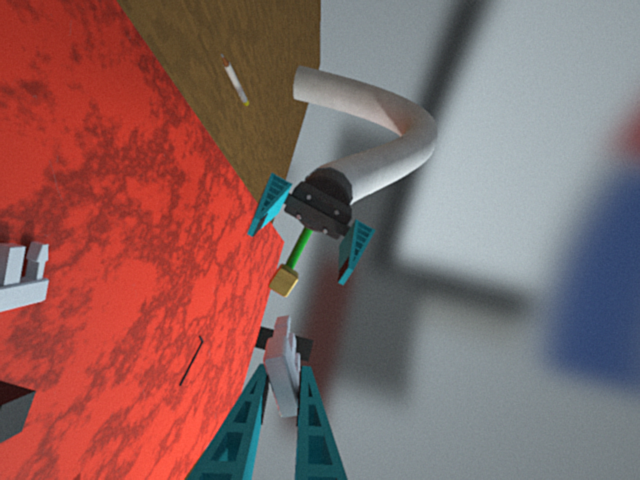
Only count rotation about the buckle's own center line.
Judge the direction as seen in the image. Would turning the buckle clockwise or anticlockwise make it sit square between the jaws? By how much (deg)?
16° clockwise

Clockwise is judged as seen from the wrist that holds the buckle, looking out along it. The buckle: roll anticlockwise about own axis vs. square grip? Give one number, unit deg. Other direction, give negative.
16

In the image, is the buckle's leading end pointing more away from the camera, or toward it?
away

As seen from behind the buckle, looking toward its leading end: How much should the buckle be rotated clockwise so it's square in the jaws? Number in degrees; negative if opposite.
16
